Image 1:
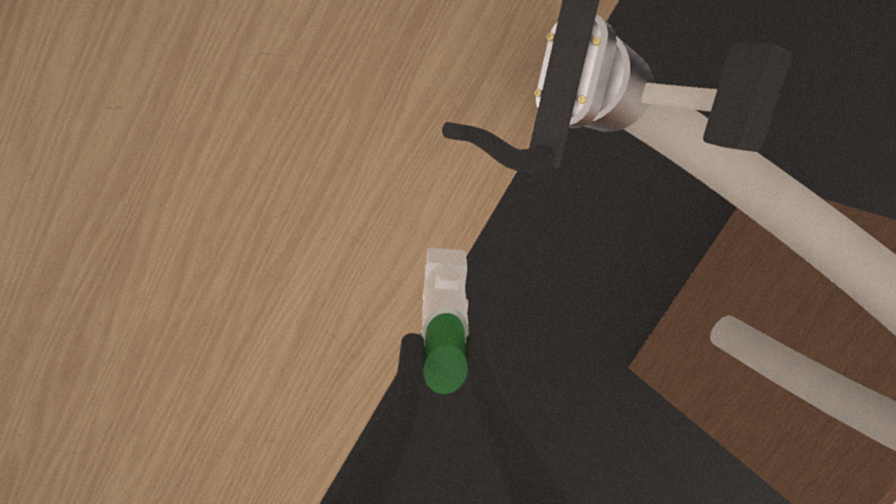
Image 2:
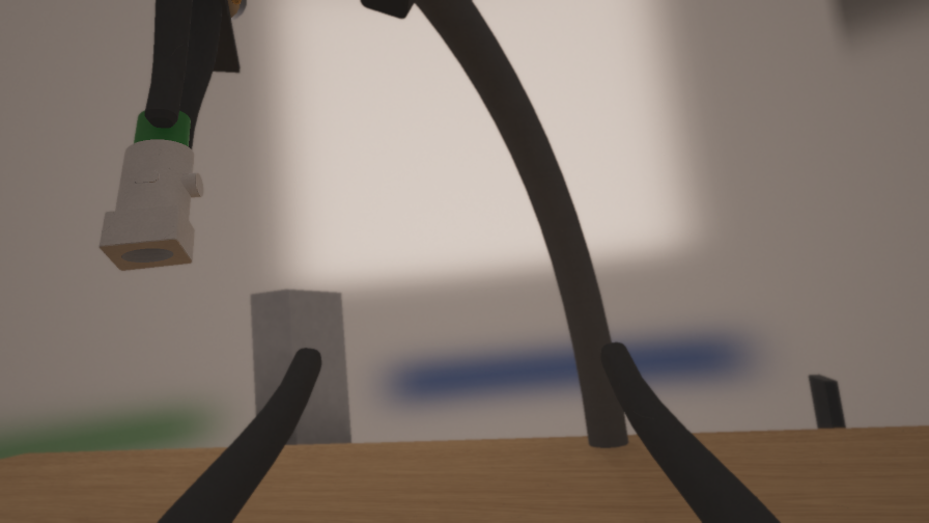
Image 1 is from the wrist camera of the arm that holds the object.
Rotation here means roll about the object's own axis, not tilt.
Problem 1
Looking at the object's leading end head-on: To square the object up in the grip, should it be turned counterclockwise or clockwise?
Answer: clockwise
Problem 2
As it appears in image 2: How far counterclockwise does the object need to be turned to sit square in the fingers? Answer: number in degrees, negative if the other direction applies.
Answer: -6
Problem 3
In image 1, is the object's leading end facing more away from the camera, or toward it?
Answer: away
